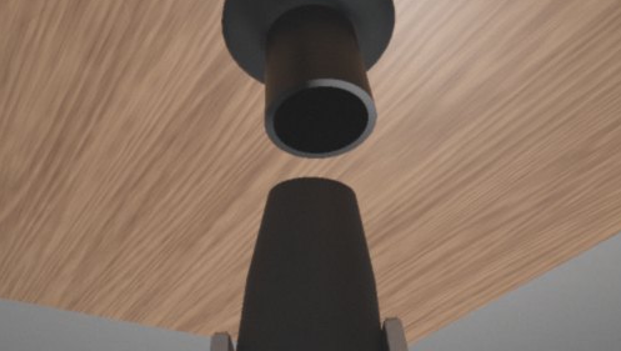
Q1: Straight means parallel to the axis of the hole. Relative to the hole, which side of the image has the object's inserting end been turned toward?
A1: Right
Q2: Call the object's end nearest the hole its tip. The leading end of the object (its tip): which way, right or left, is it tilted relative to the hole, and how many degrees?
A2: Right, 5.6°
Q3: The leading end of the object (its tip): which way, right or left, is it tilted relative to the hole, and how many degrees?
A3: Right, 5.6°
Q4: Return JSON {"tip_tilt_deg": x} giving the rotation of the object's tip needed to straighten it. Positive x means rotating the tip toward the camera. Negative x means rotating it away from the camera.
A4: {"tip_tilt_deg": -8.5}
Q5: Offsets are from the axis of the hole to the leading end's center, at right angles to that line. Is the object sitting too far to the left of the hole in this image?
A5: Yes
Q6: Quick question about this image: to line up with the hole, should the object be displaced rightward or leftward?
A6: It should be displaced rightward.
